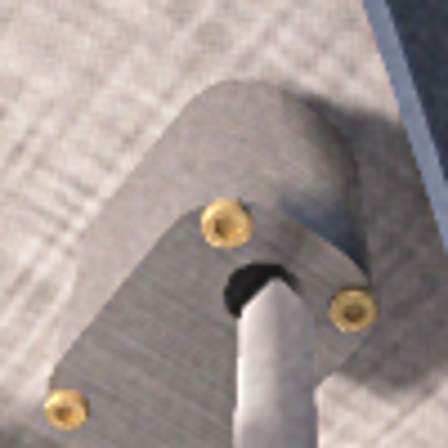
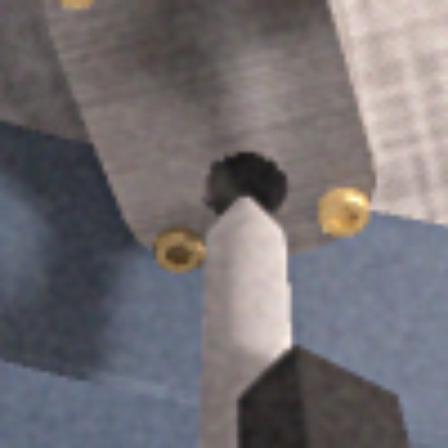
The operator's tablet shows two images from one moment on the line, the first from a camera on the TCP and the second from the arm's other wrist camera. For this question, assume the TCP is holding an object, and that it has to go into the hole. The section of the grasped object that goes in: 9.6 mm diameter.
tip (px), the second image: (245, 204)
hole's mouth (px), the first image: (262, 295)
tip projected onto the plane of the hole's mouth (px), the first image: (276, 286)
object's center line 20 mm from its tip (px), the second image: (246, 305)
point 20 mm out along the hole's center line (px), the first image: (261, 384)
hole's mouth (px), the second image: (244, 188)
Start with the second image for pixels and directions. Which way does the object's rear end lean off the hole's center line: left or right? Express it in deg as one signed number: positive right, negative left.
0.0
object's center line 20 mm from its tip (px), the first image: (276, 375)
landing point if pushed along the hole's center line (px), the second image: (245, 203)
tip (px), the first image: (276, 287)
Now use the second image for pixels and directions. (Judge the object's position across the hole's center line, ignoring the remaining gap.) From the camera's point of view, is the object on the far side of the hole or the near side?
The far side
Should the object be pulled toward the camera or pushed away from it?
pulled
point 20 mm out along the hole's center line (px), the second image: (245, 288)
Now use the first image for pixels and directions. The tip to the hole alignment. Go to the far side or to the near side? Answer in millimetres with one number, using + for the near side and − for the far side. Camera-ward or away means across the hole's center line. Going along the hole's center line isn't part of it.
-1.5
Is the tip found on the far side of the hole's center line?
no
